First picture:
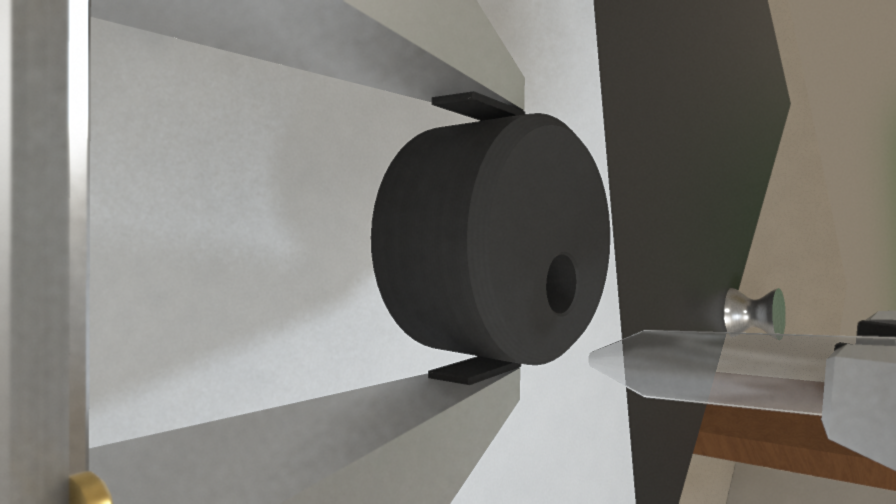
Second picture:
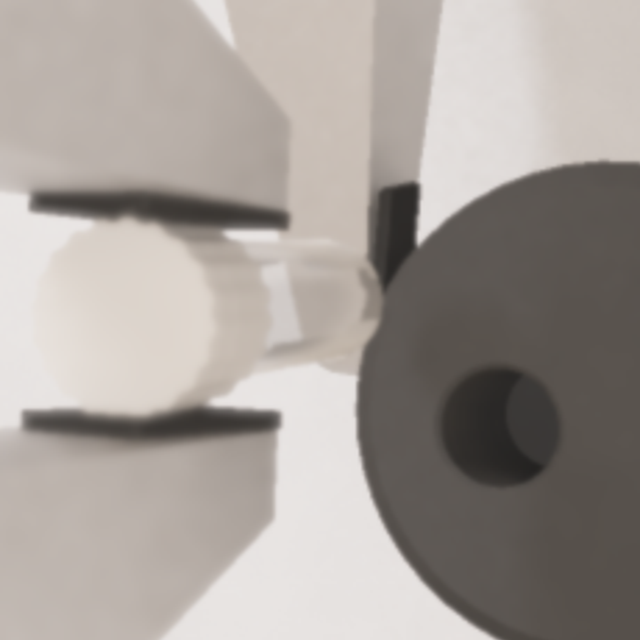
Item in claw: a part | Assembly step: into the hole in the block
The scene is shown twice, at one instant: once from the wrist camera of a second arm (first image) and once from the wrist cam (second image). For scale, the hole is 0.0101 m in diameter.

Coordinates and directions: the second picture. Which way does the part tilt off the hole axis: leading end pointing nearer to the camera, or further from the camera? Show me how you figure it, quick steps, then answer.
Leading end at (354, 298)
30 mm back along its center line: (222, 309)
If it were straight, that would be at (191, 296)
The difference has a component of 29.0 px nearer to the camera
At about 13.78 px/mm, that's 29.0 / 13.78 = 2.1 mm
Its back end leans asin(2.1 / 30) = 4° that way, so its leading end points further from the camera
Final answer: further

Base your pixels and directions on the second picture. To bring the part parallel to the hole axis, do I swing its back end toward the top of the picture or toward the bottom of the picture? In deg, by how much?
2° up

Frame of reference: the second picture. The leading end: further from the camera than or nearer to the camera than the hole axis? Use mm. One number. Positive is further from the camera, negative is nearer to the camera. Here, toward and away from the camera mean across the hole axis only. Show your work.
The second picture: leading end at (354, 298), hole at (497, 428)
The first picture: leading end at (592, 359), hole at (563, 284)
Let g be the gap along the axis, d the offset away from the second picture's camera, and s the offset downward in the second picture
s ≈ -11.8 mm
In the second picture it looks 8.6 mm out along the axis: 0.29 g + 0.95 d + 0.13 s = 8.6
In the first picture it looks 4.7 mm out along the axis: 0.86 g + 0.16 d + 0.48 s = 4.7
Solving: g = 10.7 mm, d = 7.4 mm
Final answer: 7.4
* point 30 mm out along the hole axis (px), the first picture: (754, 297)
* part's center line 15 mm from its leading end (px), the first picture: (696, 366)
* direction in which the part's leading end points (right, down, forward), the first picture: [-0.76, 0.06, 0.65]
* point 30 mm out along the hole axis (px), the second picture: (372, 455)
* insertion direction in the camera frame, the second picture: [0.51, -0.03, 0.86]
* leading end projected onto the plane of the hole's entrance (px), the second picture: (399, 298)
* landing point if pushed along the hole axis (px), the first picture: (530, 350)
